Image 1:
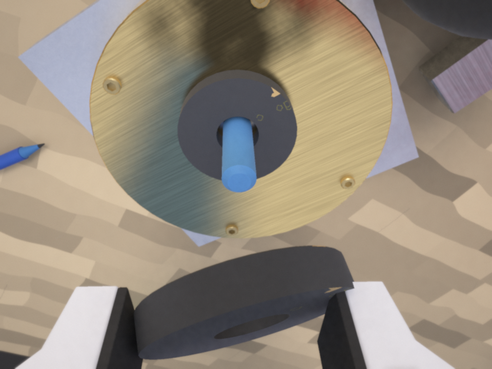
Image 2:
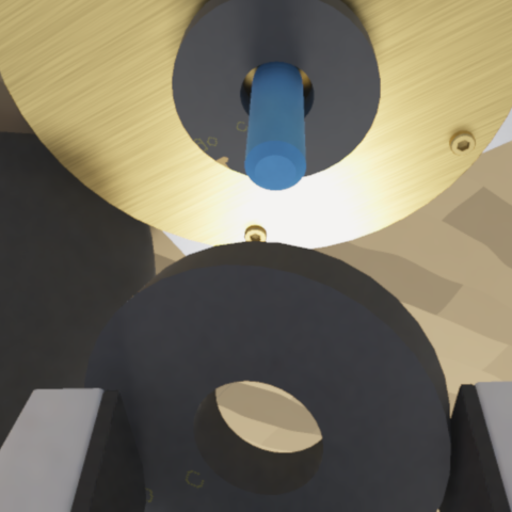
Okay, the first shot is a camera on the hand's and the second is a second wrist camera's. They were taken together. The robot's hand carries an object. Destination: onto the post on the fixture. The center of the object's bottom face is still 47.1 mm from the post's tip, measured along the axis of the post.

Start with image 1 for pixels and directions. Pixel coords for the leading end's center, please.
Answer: (242, 289)
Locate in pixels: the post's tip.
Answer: (239, 182)
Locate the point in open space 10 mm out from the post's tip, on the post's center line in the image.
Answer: (240, 202)
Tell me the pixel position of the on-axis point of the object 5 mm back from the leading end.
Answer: (248, 311)
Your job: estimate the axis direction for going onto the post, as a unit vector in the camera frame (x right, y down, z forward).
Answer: [-0.03, -0.63, 0.78]
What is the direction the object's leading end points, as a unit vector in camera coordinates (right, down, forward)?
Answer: [-0.26, -0.84, 0.47]
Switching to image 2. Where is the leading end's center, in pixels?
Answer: (274, 401)
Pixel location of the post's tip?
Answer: (275, 172)
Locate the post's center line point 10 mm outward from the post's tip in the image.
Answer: (274, 204)
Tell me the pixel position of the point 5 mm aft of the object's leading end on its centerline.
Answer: (264, 423)
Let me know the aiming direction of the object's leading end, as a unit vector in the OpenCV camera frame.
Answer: [0.20, -0.32, 0.93]
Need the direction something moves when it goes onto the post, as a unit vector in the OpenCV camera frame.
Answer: [-0.03, -0.64, 0.77]
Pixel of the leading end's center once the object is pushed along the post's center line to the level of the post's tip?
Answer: (277, 197)
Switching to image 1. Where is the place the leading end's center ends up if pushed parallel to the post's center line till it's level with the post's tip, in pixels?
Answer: (238, 168)
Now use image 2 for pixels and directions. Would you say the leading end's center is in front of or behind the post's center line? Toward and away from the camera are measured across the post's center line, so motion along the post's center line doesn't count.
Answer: behind
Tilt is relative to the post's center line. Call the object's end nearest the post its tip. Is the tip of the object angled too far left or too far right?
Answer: Too far right
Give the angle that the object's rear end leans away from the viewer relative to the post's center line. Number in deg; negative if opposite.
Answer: -21
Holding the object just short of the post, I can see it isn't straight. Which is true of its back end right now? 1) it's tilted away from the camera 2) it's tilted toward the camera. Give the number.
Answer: 2
